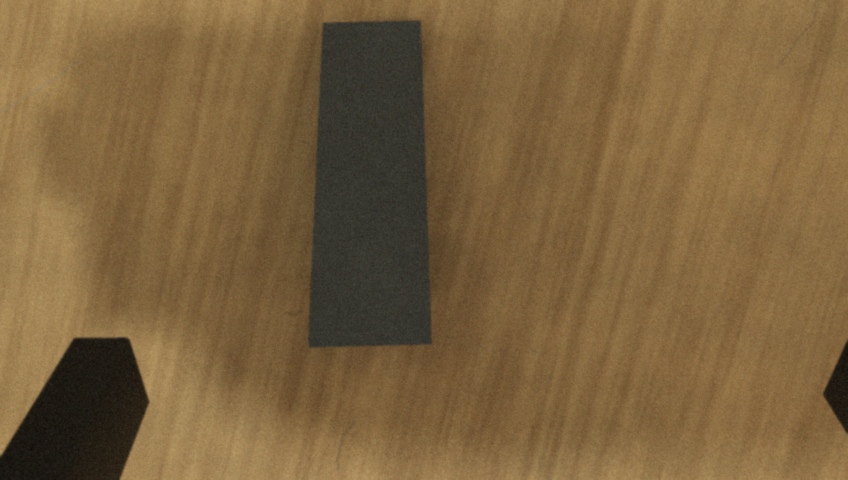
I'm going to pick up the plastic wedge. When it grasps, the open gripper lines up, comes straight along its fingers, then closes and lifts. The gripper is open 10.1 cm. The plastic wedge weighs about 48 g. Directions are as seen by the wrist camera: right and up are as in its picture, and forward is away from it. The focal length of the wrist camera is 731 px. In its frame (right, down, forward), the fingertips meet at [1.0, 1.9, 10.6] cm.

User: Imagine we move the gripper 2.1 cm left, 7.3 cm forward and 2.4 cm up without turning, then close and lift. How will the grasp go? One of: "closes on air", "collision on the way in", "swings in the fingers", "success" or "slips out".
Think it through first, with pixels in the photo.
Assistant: Open fingertips: [170, 220] and [583, 216]
Their height above the table: 2.2 cm
Way in: clear.
The fingers overlap it by 3.6 cm from their tips.
Width at the pads: 2.5 cm
Once gripped, the pads press on it head-on.
Weight: about 48 g
Center of mass: [374, 210]
The pads can hold that.
Answer: success

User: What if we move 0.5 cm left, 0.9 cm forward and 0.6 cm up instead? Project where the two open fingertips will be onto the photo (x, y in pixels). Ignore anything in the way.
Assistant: [131, 325] and [771, 318]

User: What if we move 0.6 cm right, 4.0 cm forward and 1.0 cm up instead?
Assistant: [249, 283] and [755, 278]

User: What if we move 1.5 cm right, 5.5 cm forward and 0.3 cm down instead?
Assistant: [306, 339] and [763, 333]

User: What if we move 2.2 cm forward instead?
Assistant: [188, 349] and [766, 342]

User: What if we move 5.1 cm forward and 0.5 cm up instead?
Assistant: [233, 304] and [702, 299]

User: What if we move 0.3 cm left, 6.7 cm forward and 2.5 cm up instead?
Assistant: [236, 216] and [663, 212]
